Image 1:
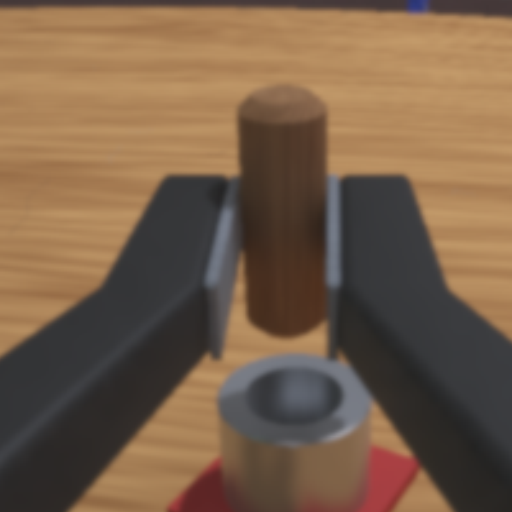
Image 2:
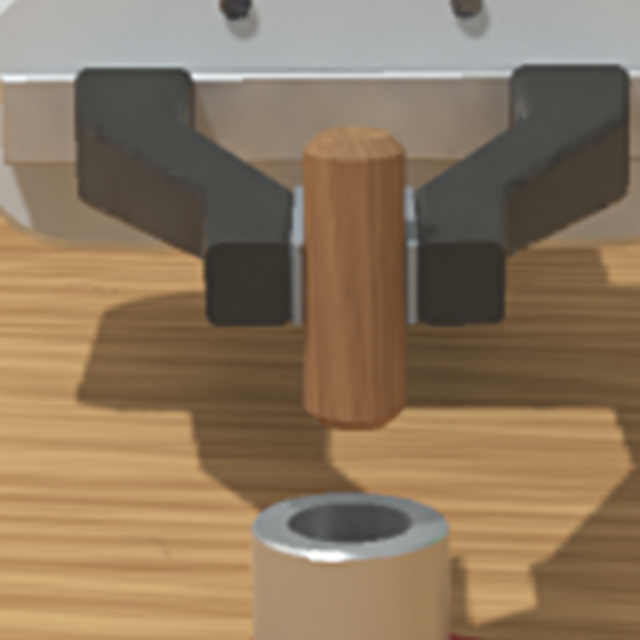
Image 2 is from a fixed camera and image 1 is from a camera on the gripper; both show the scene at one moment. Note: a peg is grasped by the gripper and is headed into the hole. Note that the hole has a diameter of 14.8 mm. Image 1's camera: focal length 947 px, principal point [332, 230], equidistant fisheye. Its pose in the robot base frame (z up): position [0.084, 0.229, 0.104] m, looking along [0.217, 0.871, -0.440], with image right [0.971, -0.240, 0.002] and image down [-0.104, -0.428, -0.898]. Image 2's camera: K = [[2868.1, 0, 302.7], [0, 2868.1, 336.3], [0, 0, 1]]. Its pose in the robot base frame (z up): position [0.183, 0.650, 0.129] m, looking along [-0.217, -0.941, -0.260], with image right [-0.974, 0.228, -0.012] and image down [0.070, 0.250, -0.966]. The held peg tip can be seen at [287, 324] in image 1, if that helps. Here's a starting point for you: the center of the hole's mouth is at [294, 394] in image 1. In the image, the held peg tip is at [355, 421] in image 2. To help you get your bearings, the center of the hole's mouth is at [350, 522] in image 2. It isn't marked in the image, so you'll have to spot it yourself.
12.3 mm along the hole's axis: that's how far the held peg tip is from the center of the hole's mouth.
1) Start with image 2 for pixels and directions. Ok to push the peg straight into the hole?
Yes. It's lined up and straight, so push it straight in.
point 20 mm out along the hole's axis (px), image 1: [291, 277]
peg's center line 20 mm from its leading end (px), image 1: [284, 194]
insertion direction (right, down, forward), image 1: [0.00, 0.90, 0.44]
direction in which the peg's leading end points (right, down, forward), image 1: [0.00, 0.90, 0.44]
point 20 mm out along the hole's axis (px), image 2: [348, 357]
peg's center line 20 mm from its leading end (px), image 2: [354, 253]
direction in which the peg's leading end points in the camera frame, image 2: [0.01, 0.97, 0.26]
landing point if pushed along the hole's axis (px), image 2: [356, 523]
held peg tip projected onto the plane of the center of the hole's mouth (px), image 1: [289, 394]

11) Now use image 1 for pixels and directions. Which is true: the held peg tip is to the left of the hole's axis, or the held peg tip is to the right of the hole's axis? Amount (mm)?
0.7 mm left

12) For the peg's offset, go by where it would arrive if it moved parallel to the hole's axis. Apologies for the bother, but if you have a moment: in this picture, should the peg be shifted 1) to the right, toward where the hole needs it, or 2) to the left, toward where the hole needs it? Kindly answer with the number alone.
1
